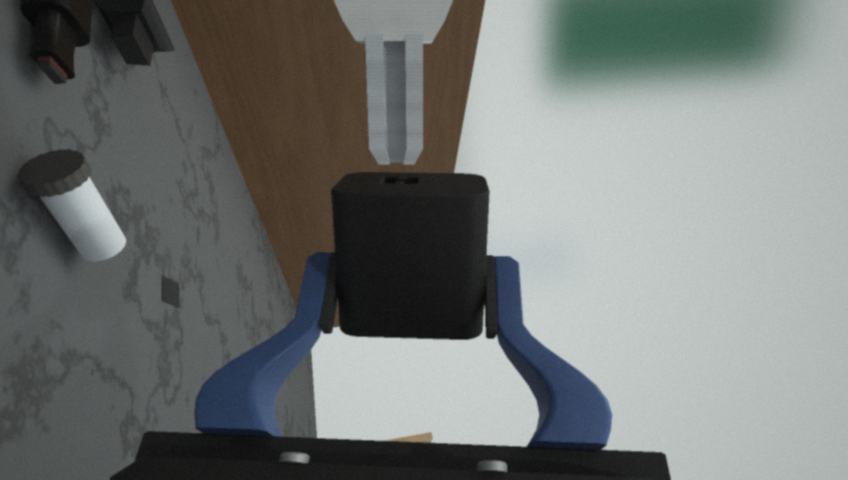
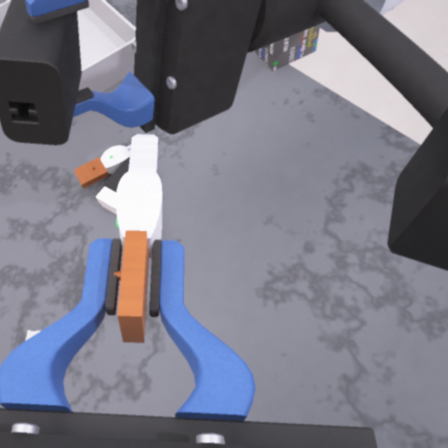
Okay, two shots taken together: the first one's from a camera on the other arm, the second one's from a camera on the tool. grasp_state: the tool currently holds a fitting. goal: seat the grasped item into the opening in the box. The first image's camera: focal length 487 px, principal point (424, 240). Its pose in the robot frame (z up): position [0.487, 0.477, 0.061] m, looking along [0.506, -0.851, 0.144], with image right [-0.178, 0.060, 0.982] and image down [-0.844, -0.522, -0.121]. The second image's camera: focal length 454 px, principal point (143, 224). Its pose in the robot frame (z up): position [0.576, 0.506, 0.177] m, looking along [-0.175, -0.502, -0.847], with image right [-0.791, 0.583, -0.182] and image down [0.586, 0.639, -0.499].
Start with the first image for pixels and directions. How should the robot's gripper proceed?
Twist the fitting 4.8° clockwise, as seen from its back end. Shift the fitting 1 mm to the right and 41 mm further from the camera. Then guide it straight in.
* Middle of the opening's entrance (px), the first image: (400, 179)
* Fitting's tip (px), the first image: (396, 161)
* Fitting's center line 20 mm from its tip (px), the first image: (394, 18)
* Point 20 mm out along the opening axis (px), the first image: (399, 93)
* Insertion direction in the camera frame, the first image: [0.00, 0.94, 0.33]
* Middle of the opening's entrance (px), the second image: (23, 113)
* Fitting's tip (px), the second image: (145, 140)
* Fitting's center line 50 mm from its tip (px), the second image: (135, 286)
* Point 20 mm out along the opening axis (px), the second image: (9, 158)
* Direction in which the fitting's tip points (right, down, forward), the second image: [0.06, -0.83, 0.56]
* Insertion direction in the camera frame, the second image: [0.06, -0.83, 0.56]
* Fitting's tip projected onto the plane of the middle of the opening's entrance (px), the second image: (147, 114)
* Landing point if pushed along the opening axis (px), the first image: (398, 234)
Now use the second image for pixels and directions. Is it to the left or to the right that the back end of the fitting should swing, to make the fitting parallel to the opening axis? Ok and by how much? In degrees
0.0°
